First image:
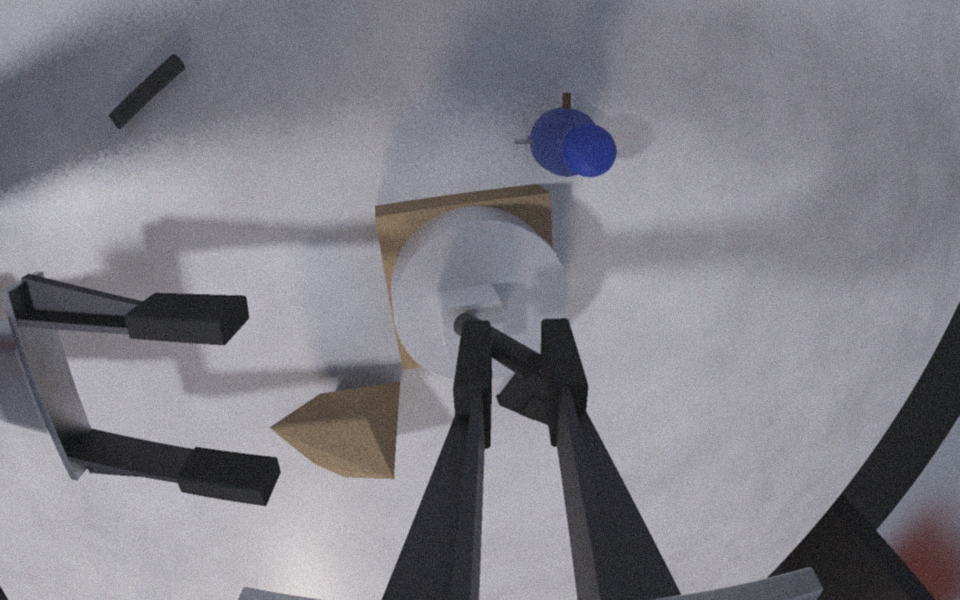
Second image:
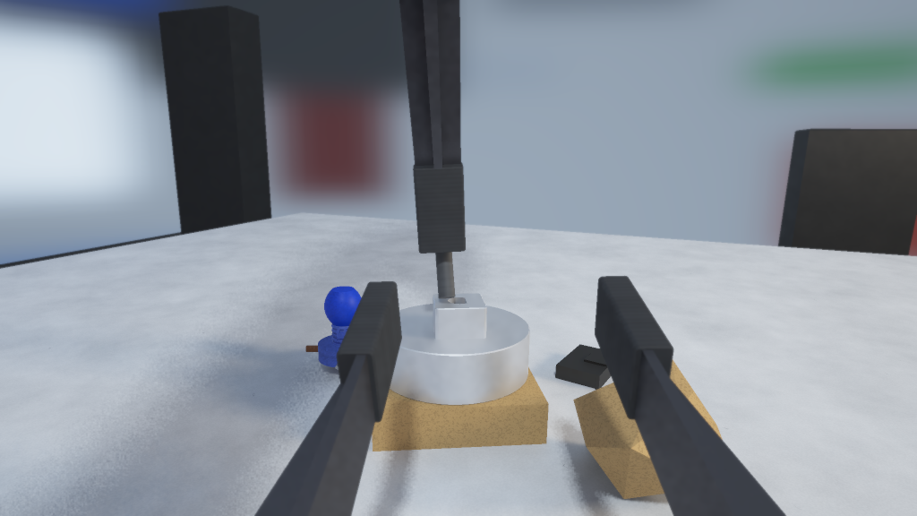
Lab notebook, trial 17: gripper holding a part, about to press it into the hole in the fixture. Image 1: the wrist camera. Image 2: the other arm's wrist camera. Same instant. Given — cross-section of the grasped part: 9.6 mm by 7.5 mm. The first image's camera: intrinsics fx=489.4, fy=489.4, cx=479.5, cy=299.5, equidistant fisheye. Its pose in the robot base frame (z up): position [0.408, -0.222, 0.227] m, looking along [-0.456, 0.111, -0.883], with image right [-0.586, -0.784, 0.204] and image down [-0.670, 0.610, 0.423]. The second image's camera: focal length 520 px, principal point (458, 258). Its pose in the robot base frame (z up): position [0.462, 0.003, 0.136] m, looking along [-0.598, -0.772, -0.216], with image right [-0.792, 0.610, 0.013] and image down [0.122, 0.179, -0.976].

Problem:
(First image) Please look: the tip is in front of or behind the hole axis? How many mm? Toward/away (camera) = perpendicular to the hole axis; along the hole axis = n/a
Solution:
6.3 mm in front
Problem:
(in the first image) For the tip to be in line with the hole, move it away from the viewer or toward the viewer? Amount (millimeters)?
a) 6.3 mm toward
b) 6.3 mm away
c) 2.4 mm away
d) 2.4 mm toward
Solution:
b
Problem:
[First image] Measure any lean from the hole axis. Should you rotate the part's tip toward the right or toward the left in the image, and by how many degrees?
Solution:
Toward the right, 22°
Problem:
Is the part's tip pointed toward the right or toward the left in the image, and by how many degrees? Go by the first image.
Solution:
Toward the left, 22°
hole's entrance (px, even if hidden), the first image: (474, 331)
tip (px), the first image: (464, 324)
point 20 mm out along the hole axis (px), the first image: (484, 357)
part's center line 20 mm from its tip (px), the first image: (493, 342)
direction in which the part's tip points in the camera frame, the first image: [-0.55, -0.29, 0.79]
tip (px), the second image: (448, 297)
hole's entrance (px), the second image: (459, 300)
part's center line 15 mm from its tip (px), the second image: (446, 266)
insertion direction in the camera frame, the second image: [-0.01, 0.98, 0.22]
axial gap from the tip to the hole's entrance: 2.8 mm
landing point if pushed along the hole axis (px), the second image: (448, 303)
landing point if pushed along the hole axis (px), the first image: (462, 320)
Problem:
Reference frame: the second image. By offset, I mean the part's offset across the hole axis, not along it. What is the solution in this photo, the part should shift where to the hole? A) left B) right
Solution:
B
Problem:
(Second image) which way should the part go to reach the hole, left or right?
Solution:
right
